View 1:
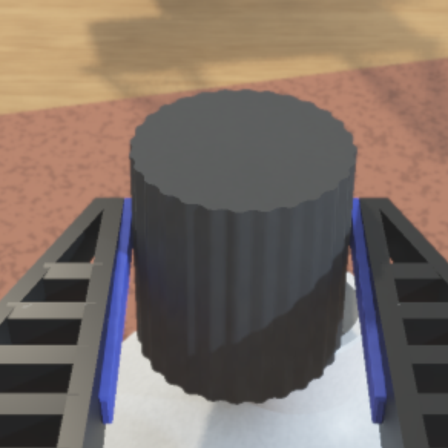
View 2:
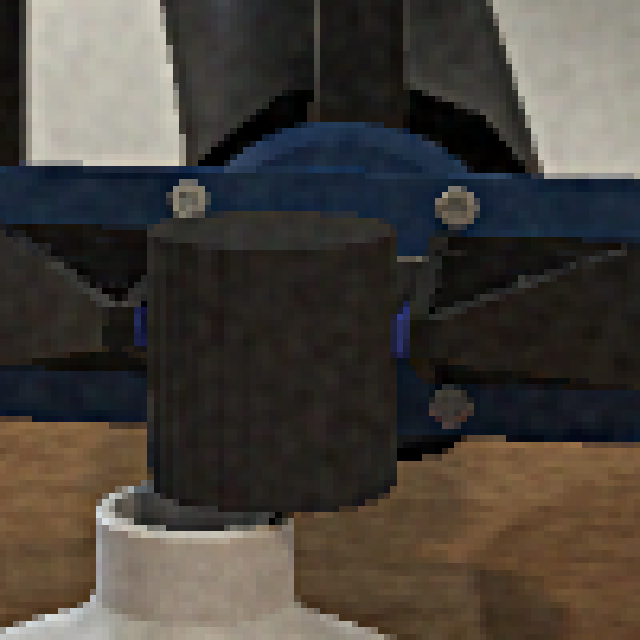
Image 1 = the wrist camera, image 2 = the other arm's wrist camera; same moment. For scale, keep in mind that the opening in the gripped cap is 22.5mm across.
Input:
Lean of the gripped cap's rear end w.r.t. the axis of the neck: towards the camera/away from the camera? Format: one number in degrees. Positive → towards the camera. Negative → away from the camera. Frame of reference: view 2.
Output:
-2
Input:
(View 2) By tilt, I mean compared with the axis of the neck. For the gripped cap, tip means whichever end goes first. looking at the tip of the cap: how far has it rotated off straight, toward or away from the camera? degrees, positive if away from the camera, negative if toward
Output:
-2°
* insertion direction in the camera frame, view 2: [0.01, 0.98, 0.22]
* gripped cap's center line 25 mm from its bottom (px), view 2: [271, 253]
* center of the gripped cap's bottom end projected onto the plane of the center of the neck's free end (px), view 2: [271, 494]
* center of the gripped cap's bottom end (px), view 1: [239, 326]
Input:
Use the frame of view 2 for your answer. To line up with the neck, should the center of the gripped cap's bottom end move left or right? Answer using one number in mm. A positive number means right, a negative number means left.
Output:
-8
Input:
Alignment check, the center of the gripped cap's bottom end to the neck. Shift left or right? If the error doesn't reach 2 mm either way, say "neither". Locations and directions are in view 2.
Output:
left
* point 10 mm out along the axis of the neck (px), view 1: [297, 241]
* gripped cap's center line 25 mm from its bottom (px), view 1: [242, 163]
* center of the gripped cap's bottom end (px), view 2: [271, 483]
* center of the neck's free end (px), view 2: [194, 507]
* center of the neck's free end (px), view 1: [295, 302]
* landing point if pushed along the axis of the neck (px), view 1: [239, 333]
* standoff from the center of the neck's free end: 1 mm
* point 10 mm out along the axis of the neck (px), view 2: [194, 415]
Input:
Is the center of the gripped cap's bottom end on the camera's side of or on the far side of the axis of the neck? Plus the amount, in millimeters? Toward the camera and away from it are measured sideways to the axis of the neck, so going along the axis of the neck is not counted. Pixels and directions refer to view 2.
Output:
far side, 5 mm
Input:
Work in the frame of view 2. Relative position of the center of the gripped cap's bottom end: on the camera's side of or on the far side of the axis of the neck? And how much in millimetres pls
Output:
far side, 5 mm
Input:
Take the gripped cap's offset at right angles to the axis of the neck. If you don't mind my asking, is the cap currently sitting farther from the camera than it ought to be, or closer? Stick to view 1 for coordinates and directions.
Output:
closer
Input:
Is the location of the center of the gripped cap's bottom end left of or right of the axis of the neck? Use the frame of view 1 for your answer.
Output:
left
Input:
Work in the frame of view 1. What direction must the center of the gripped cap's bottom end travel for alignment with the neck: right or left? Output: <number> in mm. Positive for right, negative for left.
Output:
7
